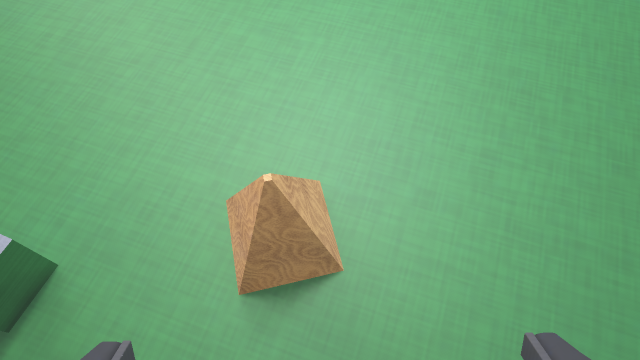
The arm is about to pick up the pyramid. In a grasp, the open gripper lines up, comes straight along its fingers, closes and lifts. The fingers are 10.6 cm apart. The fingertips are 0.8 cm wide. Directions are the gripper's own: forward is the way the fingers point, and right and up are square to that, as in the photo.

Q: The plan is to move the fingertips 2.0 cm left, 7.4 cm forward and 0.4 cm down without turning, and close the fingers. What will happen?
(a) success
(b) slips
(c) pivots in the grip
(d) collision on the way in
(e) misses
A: b

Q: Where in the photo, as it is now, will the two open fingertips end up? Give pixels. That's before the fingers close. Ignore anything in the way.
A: (160, 237) and (398, 231)

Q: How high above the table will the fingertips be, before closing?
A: 2.9 cm

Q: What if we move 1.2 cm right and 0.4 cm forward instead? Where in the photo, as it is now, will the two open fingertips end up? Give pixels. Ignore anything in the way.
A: (183, 340) and (560, 332)
